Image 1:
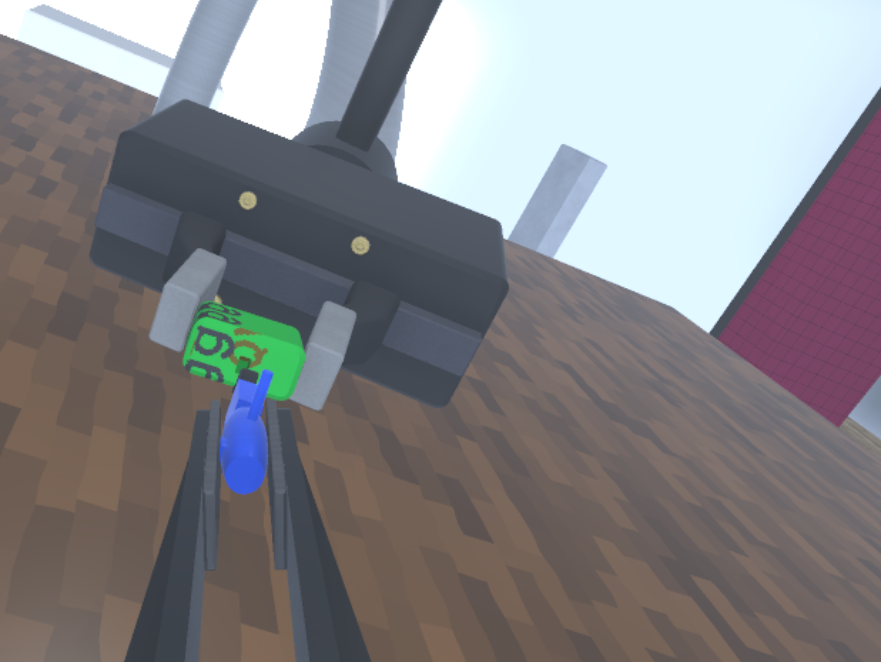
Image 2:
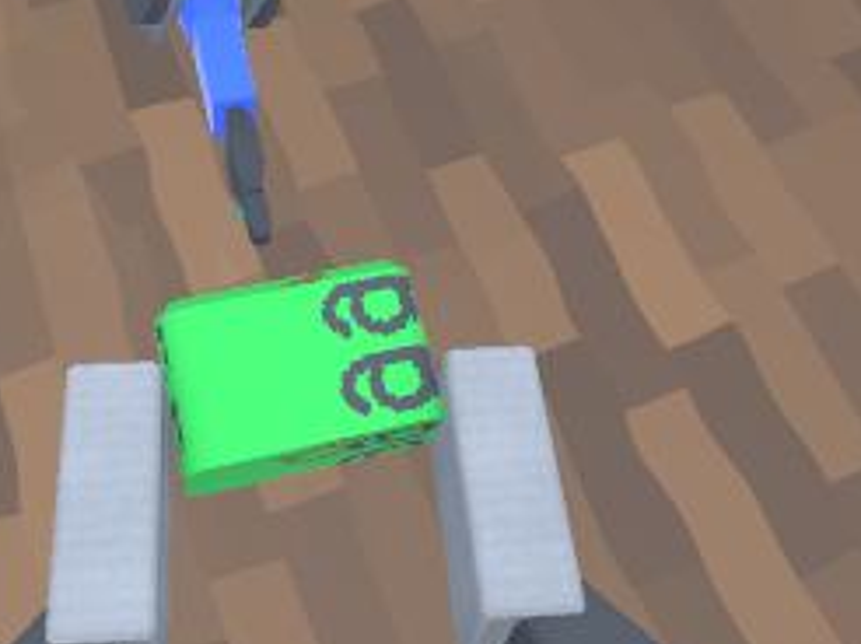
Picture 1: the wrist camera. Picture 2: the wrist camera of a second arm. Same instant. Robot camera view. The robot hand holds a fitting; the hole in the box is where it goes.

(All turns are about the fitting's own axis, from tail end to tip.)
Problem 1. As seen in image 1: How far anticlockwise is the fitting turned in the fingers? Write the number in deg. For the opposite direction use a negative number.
-19

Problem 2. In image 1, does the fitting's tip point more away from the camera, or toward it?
Away

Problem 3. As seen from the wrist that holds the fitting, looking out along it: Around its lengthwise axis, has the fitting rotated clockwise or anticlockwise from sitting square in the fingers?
Clockwise
